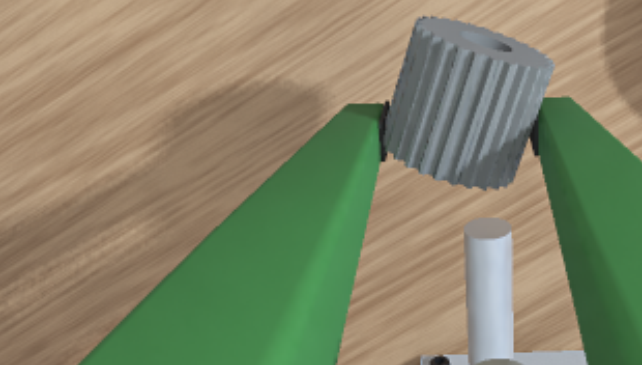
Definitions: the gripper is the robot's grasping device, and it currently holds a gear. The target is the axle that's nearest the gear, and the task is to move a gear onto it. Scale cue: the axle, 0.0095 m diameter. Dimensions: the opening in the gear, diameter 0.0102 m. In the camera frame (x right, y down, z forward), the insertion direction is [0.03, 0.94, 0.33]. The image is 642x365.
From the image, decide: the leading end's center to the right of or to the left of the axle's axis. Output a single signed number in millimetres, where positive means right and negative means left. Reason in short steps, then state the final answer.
Leading end at [447, 156], axle at [487, 228]
Gap along the axis ≈ 15.2 mm
Pushed straight on, it lands at [451, 229]
Its miss has a component of 36.6 px left
Scale that way ≈ 5.11 px/mm
Offset = 36.6 / 5.11 = 7.2 mm
=> -7.2

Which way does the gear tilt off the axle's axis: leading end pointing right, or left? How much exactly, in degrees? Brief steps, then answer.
Leading end at [447, 156]
20 mm back along its center line: [480, 58]
If it were straight, that would be at [443, 53]
The difference has a component of 37.0 px right
At about 5.53 px/mm, that's 37.0 / 5.53 = 6.7 mm
Its tail end leans asin(6.7 / 20) = 20° that way, so its leading end points left
=> 20° left

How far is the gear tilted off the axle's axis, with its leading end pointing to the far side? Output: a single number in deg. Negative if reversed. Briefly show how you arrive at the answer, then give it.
If it were straight, the gear would be seen about 68° from end-on
It's seen about 70° from end-on
Its tail end leans 70 - 68 = 2° to the far side, so its leading end points to the near side
=> -2
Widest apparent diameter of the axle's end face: 48 px
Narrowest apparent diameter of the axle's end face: 23 px
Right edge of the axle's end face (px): [511, 227]
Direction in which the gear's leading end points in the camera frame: [-0.31, 0.91, 0.29]
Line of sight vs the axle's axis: 62°
